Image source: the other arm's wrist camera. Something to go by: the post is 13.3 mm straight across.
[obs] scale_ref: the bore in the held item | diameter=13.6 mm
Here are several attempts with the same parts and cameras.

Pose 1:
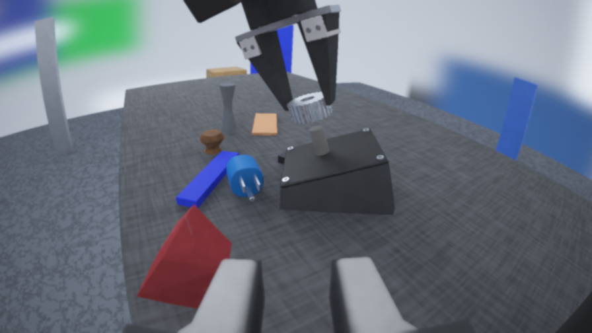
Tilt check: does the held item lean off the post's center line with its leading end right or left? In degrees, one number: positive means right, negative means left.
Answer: 0.0
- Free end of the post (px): [315, 128]

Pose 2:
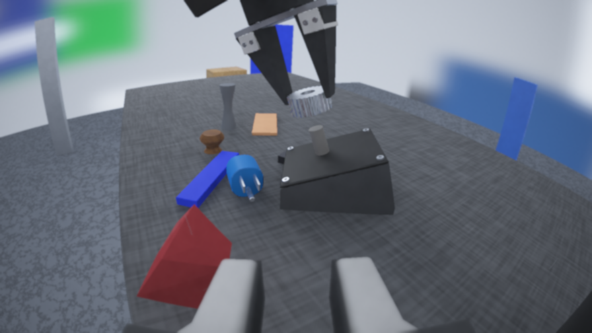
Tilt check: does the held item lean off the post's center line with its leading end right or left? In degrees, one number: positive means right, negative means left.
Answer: -2.1
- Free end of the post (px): [315, 128]

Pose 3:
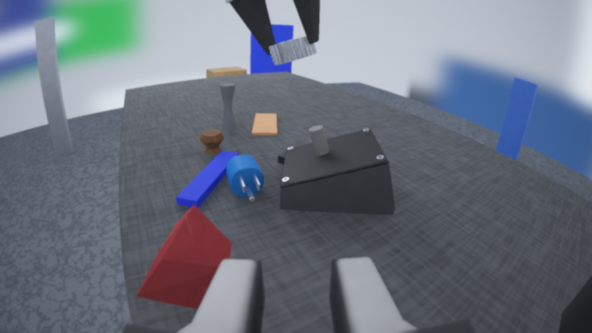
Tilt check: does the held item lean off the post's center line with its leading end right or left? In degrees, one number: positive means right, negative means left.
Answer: 0.0
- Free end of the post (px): [315, 128]

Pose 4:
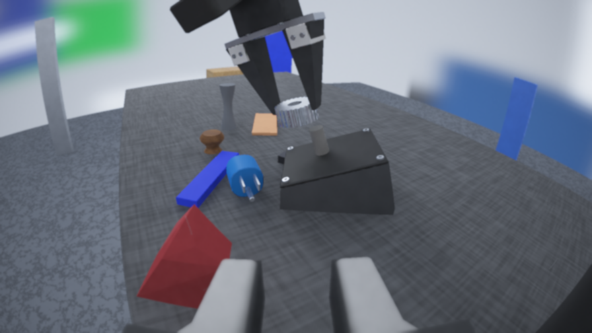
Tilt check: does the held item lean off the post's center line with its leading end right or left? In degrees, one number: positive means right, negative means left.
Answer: -3.9
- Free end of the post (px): [315, 128]

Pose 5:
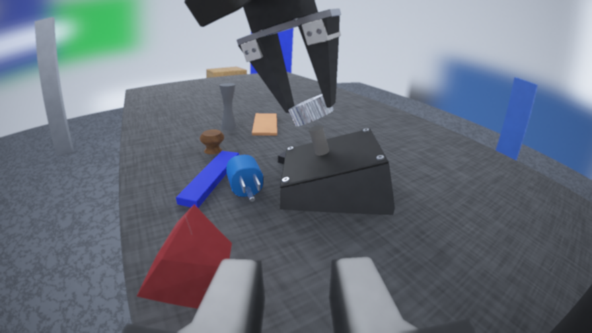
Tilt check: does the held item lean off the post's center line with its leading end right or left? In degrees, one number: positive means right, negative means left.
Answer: 8.2
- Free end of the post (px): [315, 128]

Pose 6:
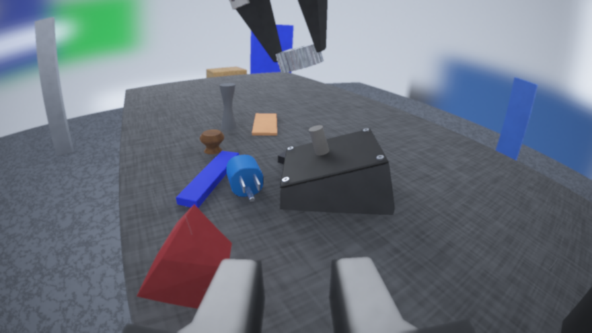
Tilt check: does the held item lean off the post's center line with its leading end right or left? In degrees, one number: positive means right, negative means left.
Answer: -0.1
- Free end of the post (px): [315, 128]

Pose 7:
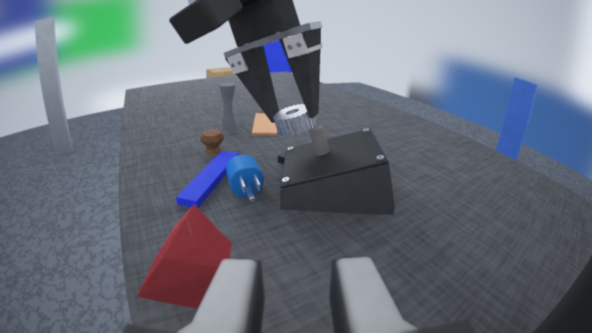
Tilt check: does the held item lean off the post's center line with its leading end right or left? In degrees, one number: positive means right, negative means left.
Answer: -0.4
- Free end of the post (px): [315, 128]
